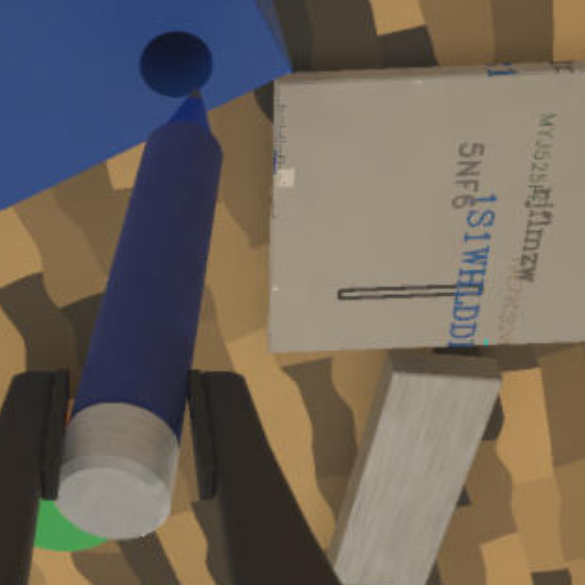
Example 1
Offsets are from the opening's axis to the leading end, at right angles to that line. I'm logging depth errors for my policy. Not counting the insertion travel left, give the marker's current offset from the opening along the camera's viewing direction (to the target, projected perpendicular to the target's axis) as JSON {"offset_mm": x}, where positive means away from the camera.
{"offset_mm": 4}
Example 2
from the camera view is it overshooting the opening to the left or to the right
to the right
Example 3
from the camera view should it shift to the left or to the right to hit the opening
to the left
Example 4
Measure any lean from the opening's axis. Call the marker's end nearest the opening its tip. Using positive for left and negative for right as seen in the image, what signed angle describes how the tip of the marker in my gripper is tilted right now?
-9°
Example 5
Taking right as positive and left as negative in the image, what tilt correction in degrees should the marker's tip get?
-9°
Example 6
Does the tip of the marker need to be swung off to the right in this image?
No.
